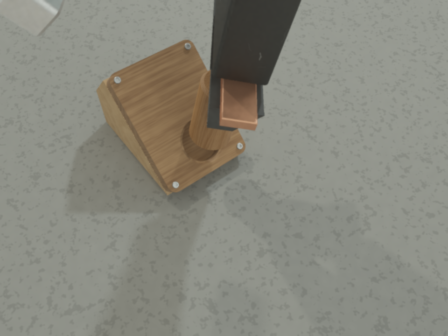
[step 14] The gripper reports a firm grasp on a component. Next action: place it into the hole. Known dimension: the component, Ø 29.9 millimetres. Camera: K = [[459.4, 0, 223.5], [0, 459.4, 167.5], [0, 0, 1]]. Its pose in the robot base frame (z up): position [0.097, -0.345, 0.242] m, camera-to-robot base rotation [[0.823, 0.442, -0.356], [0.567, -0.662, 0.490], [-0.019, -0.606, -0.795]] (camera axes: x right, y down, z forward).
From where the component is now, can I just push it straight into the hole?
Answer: Not yet. Swing the component's rear end 32.9° toward the bottom of the picture, pivoting on its tip. Move the component 2.7 mm toward the bottom of the picture and 1.8 mm to the near side. Then slide it straight in.
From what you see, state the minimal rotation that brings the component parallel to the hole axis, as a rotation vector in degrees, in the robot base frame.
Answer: [16, 28, -6]
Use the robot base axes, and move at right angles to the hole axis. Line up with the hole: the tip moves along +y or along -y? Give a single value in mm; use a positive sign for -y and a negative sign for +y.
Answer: 2.8
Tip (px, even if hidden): [209, 134]
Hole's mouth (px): [202, 140]
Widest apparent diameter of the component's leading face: 36 px
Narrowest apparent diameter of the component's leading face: 28 px
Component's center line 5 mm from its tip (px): [210, 130]
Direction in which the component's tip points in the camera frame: [-0.20, 0.56, 0.80]
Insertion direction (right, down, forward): [-0.39, 0.03, 0.92]
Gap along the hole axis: 11.3 mm
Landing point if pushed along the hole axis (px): [203, 136]
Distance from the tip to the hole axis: 3.3 mm
